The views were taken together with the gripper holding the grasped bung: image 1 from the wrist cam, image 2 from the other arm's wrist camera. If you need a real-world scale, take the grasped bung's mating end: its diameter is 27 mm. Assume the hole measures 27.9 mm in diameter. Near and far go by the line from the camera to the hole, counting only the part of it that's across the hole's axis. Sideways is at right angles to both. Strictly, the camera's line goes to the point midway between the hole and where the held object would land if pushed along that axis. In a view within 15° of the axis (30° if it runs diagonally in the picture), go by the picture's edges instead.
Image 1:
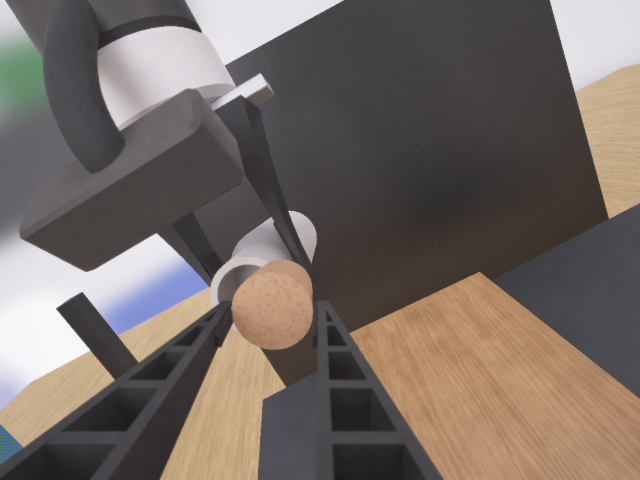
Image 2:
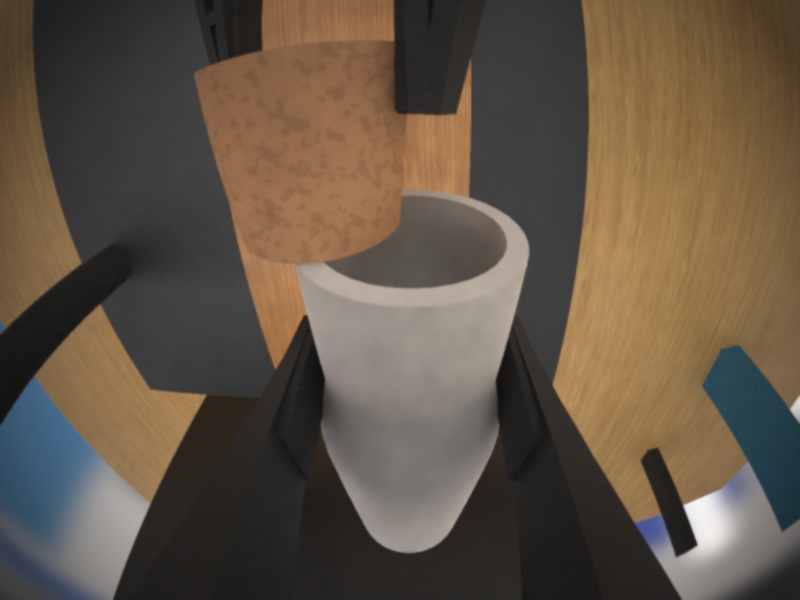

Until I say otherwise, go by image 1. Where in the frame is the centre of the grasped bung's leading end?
(282, 288)

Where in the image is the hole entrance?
(249, 296)

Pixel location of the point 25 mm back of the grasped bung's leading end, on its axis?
(272, 311)

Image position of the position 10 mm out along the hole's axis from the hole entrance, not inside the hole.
(244, 304)

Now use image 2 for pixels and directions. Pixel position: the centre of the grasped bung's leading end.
(320, 220)

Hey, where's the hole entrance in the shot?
(411, 230)

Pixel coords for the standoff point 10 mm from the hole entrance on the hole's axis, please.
(411, 164)

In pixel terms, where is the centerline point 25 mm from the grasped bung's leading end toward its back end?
(302, 58)

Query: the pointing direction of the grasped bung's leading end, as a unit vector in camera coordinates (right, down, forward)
[0.01, 0.76, 0.65]

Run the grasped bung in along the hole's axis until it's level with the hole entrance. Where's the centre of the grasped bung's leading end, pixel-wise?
(321, 222)

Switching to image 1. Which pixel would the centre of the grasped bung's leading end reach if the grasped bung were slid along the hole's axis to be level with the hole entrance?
(282, 288)

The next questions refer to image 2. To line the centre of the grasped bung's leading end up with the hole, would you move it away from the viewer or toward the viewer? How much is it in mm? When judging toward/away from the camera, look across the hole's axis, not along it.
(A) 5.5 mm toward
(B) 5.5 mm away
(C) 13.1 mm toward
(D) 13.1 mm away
A

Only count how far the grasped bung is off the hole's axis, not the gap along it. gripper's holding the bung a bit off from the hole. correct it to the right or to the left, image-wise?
to the right

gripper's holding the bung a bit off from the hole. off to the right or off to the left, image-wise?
to the left

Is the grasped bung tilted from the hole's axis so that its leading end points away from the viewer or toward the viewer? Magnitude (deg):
0°
